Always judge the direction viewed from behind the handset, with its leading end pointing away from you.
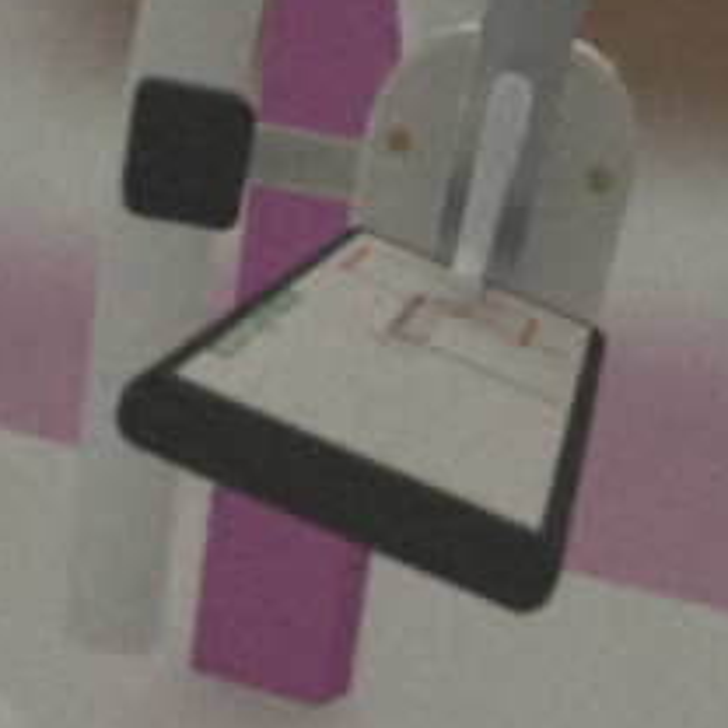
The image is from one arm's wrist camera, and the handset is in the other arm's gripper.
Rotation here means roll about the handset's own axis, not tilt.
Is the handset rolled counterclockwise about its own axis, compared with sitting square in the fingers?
Yes
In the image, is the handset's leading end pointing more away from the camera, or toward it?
Toward
